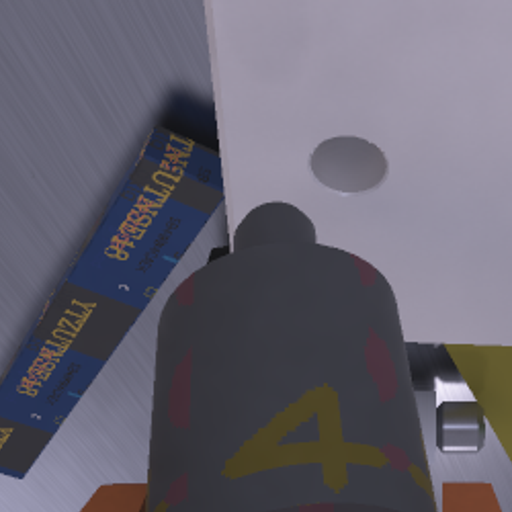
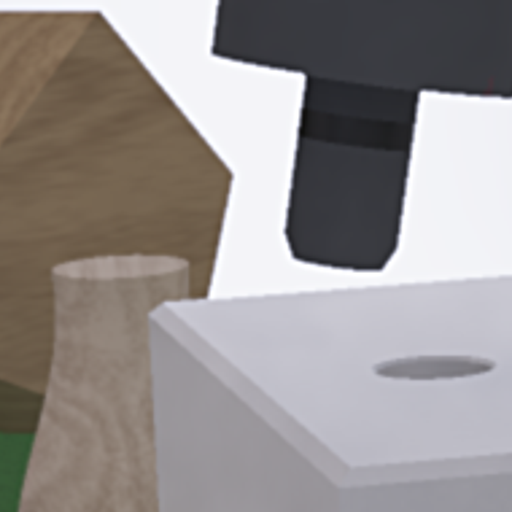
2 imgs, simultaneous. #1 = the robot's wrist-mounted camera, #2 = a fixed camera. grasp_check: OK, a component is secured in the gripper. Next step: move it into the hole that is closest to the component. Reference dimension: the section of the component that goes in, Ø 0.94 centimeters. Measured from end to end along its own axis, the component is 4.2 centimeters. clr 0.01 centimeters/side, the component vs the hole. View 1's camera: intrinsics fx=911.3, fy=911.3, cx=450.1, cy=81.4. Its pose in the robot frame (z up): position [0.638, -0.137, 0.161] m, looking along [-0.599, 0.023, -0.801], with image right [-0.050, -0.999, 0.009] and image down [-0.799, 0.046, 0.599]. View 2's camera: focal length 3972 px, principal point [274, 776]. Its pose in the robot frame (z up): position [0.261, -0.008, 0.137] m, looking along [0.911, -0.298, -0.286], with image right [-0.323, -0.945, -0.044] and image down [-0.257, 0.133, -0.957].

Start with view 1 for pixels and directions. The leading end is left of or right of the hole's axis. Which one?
Left

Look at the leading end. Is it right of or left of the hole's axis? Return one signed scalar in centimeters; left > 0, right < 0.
0.8

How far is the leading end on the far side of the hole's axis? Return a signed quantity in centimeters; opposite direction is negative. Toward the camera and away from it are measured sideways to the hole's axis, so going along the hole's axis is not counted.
0.2

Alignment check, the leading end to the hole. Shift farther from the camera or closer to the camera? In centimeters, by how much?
0.2 cm closer

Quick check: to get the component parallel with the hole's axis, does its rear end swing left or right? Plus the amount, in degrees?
11° left

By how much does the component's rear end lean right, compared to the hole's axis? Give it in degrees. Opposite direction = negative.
11

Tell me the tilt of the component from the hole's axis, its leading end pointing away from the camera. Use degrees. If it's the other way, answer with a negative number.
3

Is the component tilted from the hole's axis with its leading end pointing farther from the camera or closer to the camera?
Farther
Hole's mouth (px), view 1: [348, 167]
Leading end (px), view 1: [274, 224]
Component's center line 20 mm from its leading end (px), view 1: [283, 364]
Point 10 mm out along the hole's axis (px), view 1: [341, 224]
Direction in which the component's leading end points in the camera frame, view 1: [-0.20, -0.58, 0.79]
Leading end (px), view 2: [337, 264]
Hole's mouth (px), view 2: [433, 367]
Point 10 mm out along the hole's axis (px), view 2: [429, 245]
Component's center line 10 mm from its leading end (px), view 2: [355, 140]
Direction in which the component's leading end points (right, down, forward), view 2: [-0.14, 0.96, 0.23]
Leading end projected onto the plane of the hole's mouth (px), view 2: [342, 378]
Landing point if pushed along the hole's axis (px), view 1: [284, 172]

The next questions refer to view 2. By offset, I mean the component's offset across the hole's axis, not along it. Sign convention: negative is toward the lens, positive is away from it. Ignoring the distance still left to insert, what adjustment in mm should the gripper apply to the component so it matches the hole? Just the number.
3

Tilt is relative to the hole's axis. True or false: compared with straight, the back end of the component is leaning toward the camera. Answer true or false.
false
